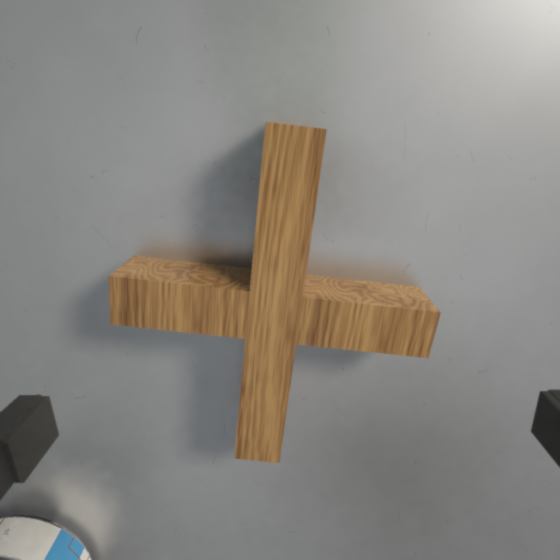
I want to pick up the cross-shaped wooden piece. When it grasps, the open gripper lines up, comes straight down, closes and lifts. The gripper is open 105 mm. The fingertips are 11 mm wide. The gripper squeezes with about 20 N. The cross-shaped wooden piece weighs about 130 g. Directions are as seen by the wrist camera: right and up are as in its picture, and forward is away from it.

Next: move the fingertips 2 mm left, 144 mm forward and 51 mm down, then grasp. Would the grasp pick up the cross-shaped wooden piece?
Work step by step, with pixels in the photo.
Open fingertips: (188, 422) and (374, 420)
Their height above the table: 9 mm
Way in: clear.
The fingers overlap it by 22 mm from their tips.
Width at the pads: 23 mm
Once gripped, the pads press on it head-on.
Weight: about 130 g
Center of mass: (274, 304), 76 mm horizontally from the middle of where it's gripped
The pads can hold that.
Answer: Yes.

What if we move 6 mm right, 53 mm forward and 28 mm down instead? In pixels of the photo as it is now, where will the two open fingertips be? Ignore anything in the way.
(154, 446) and (457, 444)

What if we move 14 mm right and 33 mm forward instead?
(162, 379) and (514, 375)

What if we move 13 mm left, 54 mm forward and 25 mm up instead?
(100, 294) and (399, 289)

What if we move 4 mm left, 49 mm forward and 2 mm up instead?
(120, 361) and (430, 357)
